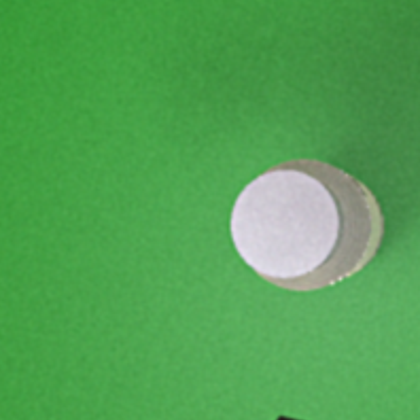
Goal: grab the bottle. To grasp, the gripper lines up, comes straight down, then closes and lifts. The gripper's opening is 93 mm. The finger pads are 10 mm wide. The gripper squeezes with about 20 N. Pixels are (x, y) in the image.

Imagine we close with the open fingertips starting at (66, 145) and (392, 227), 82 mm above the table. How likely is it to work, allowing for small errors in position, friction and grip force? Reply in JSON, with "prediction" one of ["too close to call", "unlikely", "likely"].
{"prediction": "too close to call"}
